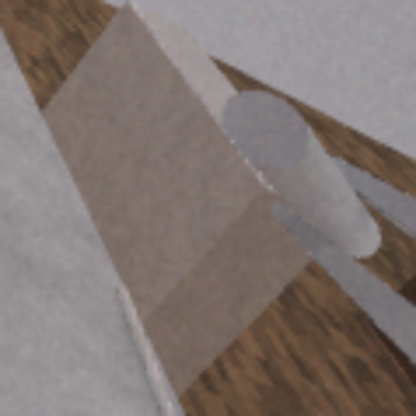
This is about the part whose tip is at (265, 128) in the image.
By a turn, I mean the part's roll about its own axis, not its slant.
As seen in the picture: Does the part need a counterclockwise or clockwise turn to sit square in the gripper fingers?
counterclockwise
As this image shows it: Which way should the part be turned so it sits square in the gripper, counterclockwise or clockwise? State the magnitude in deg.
counterclockwise, 4.6 degrees
